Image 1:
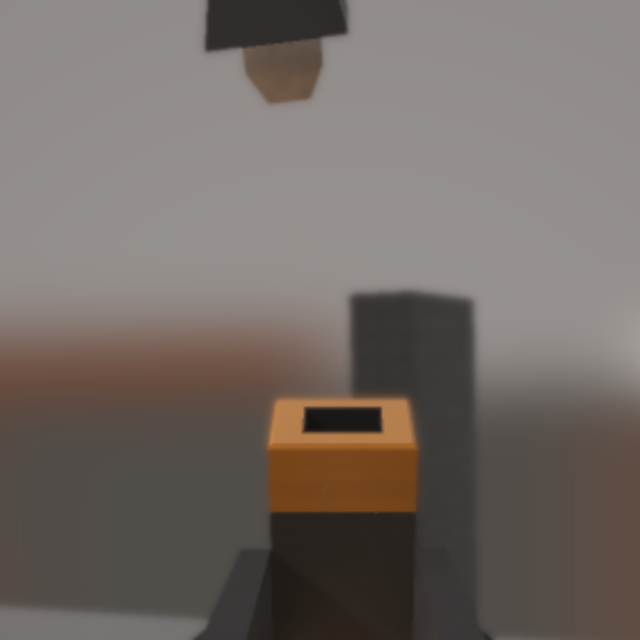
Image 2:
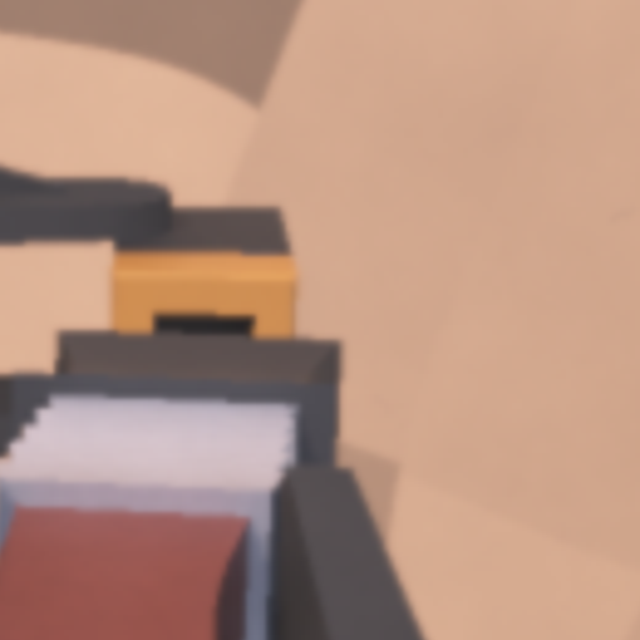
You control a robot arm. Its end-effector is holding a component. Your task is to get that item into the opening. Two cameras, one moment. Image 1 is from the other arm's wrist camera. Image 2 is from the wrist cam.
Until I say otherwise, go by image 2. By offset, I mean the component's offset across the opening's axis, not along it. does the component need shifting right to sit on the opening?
yes
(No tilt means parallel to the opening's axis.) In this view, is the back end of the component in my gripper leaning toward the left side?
Yes
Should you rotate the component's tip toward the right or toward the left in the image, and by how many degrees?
Toward the left, 5°
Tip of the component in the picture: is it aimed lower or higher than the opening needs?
lower
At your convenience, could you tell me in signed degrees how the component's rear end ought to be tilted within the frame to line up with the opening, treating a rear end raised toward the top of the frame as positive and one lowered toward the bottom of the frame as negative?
-7°
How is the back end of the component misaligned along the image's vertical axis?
Tilted up
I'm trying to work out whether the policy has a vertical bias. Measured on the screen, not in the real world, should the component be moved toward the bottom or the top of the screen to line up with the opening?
Bottom
